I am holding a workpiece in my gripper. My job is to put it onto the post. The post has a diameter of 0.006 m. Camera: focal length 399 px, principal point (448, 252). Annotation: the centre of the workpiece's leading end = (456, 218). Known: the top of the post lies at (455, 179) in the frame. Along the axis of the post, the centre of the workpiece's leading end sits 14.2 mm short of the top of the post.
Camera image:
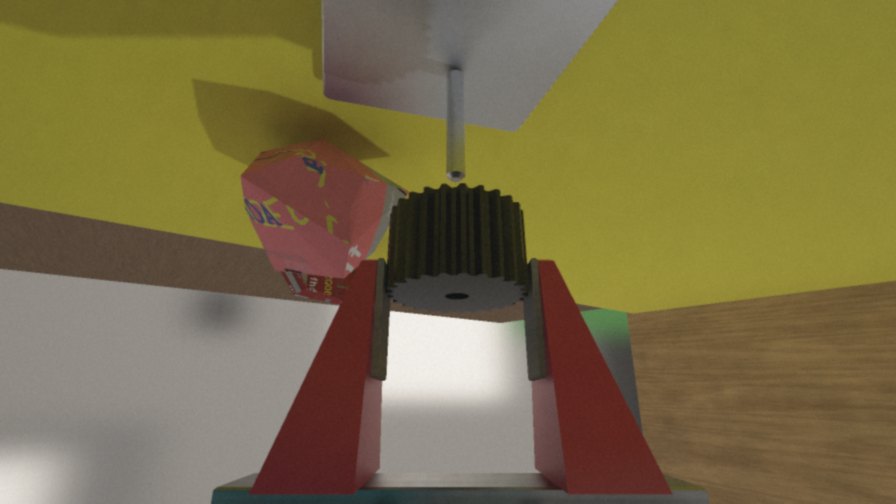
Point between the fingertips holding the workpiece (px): (457, 266)
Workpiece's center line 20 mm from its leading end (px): (456, 284)
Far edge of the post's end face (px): (455, 182)
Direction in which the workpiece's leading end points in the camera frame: [0.00, -0.92, 0.38]
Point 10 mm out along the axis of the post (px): (456, 209)
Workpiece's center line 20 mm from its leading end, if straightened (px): (457, 285)
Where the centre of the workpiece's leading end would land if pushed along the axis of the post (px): (456, 174)

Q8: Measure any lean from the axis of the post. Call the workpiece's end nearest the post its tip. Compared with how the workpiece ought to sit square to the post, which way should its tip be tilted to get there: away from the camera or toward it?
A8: Toward it

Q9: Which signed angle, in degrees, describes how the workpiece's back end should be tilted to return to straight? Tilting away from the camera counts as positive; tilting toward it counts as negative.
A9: +5.0°

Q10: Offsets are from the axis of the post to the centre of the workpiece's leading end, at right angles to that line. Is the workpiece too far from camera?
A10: No
